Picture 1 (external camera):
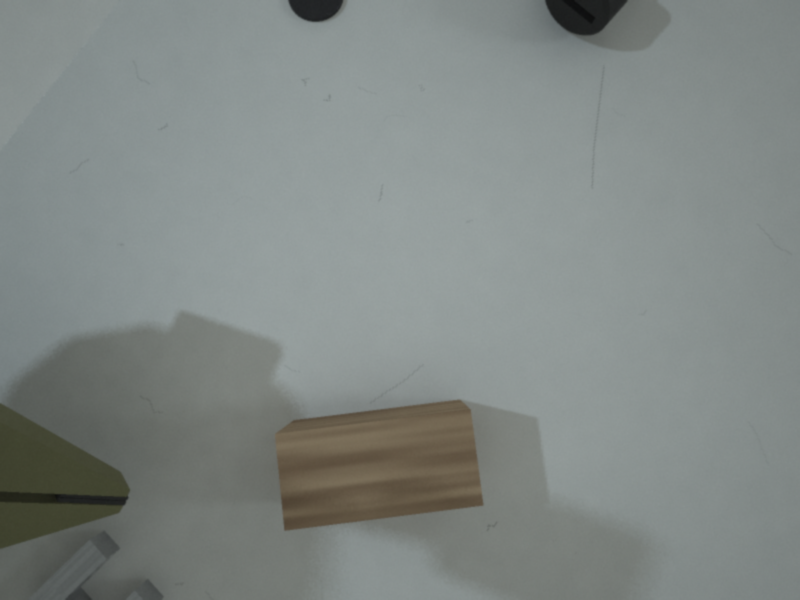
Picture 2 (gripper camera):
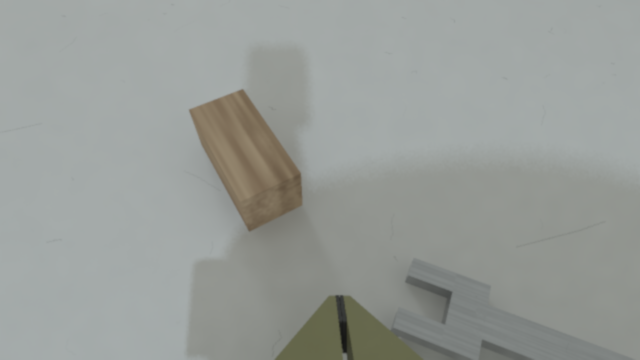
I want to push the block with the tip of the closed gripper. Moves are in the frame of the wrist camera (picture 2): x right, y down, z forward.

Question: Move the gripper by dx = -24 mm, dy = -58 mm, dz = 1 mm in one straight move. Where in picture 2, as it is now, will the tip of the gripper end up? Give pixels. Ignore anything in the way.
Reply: [283, 171]

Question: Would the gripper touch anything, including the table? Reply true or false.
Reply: false
